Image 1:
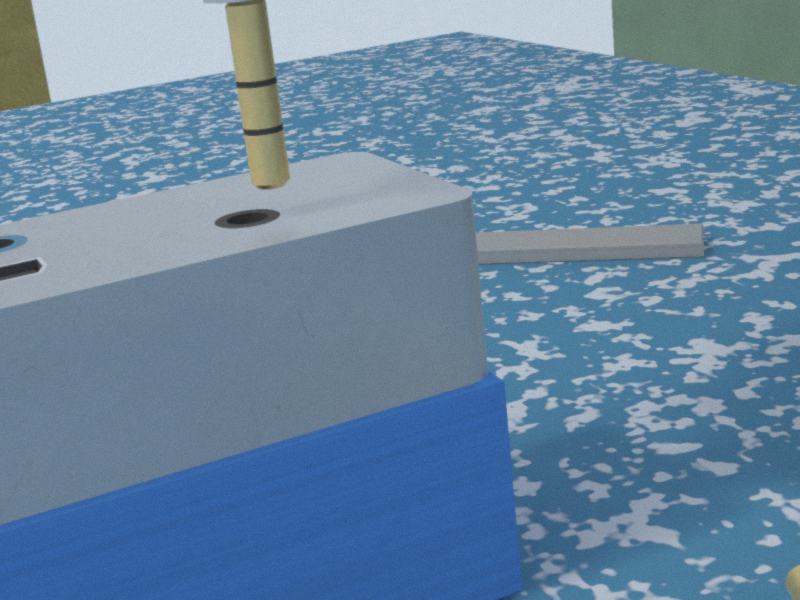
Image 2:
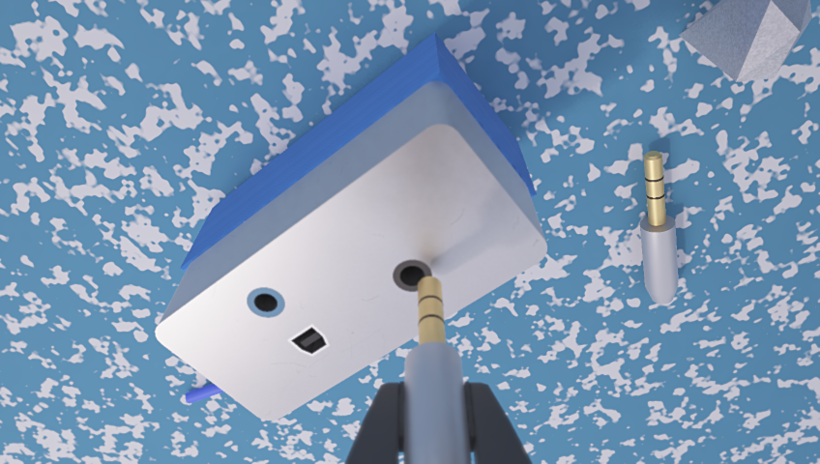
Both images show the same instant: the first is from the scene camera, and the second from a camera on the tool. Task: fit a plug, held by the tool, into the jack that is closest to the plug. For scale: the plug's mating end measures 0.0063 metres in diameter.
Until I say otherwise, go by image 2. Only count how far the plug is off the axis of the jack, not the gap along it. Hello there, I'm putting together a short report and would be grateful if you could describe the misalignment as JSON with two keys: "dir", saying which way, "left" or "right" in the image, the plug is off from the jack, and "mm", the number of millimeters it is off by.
{"dir": "right", "mm": 4.6}

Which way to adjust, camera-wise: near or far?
Far.

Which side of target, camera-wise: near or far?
Near.
